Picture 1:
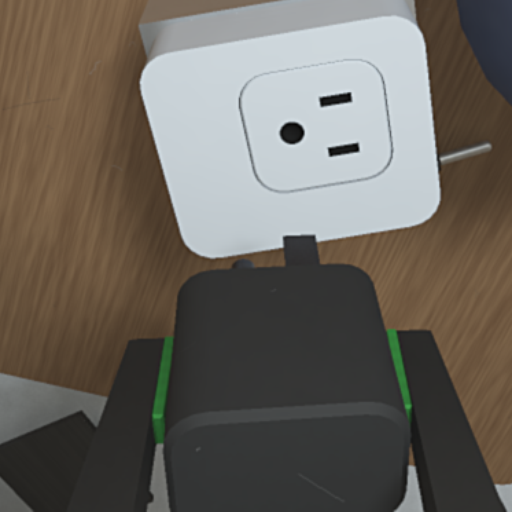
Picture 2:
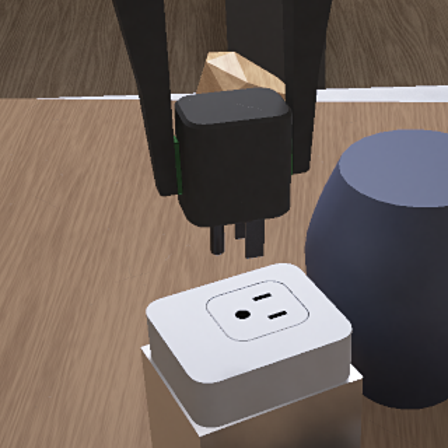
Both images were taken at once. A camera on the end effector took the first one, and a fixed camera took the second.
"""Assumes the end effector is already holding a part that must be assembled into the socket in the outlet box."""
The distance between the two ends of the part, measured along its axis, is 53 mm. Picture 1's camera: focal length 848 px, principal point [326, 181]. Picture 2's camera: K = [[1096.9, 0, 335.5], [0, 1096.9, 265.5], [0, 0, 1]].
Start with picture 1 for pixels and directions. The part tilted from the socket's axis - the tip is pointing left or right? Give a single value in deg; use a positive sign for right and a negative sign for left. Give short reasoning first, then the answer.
Tip at [273, 266]
50 mm back along its center line: [288, 460]
If it were straight, that would be at [275, 463]
The difference has a component of 13.2 px right
At about 6.95 px/mm, that's 13.2 / 6.95 = 1.9 mm
Its back end leans asin(1.9 / 50) = 2° that way, so its tip points left
So: -2
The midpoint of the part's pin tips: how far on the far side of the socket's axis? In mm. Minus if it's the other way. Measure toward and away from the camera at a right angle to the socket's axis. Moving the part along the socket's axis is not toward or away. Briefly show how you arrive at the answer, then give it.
Picture 1: tip at [273, 266], socket at [317, 128]
Picture 2: tip at [234, 249], socket at [257, 309]
Let g be the gap along the axis, d the offset away from picture 1's camera, and s the offset to the right in picture 1
s ≈ -11.1 mm
In picture 1 it looks 25.5 mm out along the axis: 0.43 g + 0.9 d + 0.06 s = 25.5
In picture 2 it looks 20.6 mm out along the axis: 0.8 g - 0.57 d + 0.19 s = 20.6
Solving: g = 36.6 mm, d = 11.6 mm
So: 11.6
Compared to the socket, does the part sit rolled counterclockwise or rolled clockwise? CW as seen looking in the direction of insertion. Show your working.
Across its tip, its midline runs from [231, 268] to [314, 264]
Matched to the socket, that would run from [231, 273] to [314, 258]
So it's rolled about 9° clockwise
So: clockwise
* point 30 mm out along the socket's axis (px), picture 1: [325, 194]
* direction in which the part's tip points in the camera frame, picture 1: [-0.10, -0.47, 0.88]
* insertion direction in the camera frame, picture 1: [-0.06, -0.48, 0.88]
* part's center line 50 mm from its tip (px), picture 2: [233, 114]
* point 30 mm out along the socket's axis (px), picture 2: [254, 241]
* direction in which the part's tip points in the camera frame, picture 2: [-0.04, 0.84, 0.55]
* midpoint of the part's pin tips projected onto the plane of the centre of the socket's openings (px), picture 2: [238, 335]
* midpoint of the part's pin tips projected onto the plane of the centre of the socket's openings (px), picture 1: [272, 177]
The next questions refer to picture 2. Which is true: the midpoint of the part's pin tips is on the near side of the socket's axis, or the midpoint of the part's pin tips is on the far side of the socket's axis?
near side
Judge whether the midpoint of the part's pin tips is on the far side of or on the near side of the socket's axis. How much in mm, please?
near side, 14.5 mm
